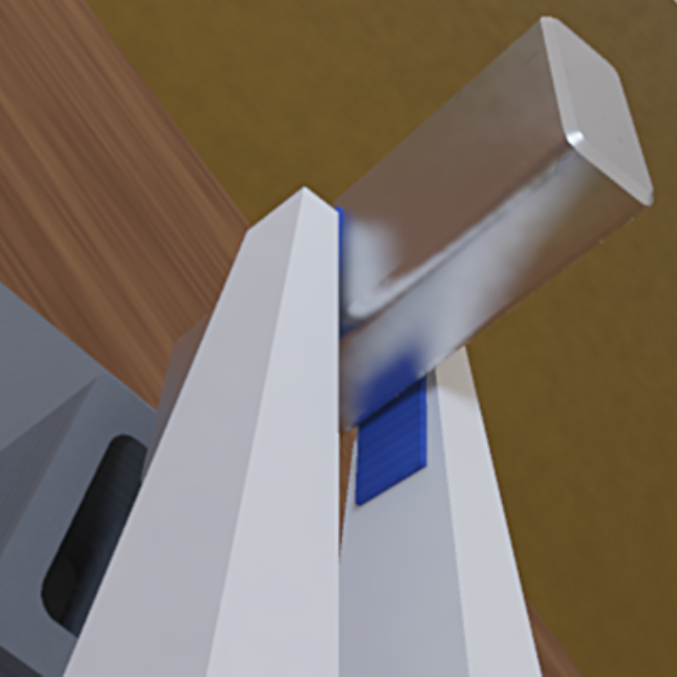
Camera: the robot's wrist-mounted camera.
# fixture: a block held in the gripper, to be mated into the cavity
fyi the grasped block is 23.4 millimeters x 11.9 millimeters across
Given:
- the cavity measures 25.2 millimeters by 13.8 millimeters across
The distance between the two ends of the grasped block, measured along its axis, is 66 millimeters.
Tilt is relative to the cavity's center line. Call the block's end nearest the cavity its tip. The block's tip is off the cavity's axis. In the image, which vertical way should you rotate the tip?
Up
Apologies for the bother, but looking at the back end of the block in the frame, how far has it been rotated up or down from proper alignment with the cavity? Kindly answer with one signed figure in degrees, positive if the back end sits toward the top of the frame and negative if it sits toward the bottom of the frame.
+3°
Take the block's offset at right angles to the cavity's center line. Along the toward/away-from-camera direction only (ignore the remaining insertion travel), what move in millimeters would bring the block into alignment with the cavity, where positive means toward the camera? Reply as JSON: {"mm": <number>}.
{"mm": 10.8}
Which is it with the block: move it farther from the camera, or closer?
Move it closer to the camera, 10.8 mm.
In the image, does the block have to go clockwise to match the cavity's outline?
Yes.
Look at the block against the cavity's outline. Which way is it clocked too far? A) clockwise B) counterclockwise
B
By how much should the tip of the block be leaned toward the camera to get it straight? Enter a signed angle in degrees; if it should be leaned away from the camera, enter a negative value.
2°
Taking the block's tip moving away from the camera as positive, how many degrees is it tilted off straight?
2°
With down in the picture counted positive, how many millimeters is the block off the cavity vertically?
-5.8 mm
